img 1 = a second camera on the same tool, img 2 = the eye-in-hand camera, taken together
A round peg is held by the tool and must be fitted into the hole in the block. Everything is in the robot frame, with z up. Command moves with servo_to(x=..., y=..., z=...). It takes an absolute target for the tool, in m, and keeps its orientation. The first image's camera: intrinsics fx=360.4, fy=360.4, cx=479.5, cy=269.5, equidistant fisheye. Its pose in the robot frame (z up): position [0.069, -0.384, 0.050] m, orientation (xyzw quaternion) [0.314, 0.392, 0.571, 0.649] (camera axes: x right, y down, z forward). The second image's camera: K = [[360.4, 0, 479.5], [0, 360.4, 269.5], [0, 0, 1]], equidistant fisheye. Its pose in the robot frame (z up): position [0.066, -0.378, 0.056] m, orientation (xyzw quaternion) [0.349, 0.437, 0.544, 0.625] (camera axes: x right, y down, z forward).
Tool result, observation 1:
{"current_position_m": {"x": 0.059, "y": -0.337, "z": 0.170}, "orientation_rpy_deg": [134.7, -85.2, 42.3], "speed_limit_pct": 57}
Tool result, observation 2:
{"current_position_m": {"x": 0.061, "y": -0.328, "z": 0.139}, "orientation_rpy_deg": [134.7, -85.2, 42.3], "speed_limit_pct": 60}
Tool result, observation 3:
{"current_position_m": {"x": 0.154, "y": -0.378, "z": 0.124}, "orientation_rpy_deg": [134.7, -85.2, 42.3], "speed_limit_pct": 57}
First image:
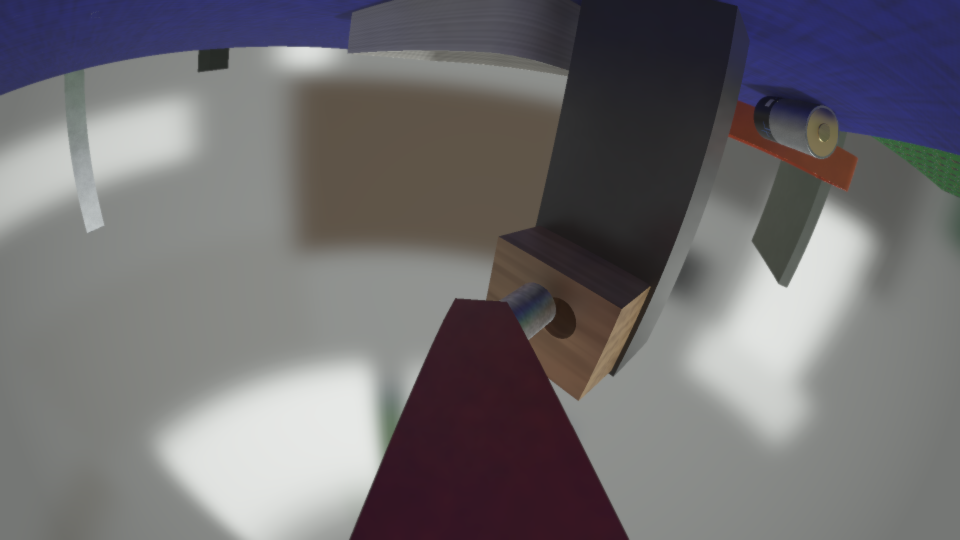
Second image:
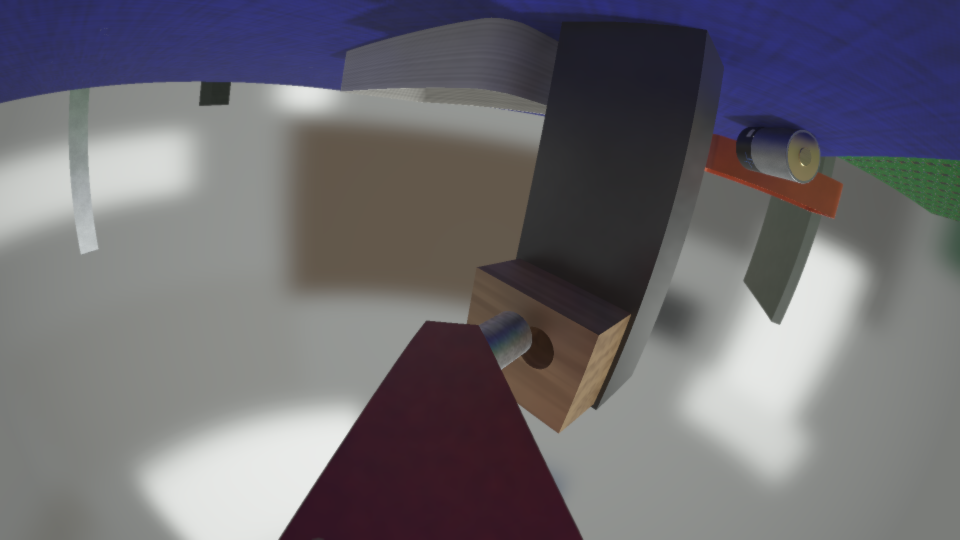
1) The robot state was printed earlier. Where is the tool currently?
{"x": 0.154, "y": -0.378, "z": 0.124}
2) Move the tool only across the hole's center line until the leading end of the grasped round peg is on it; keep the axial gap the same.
servo_to(x=0.149, y=-0.373, z=0.130)
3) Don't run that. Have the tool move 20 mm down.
servo_to(x=0.154, y=-0.378, z=0.104)
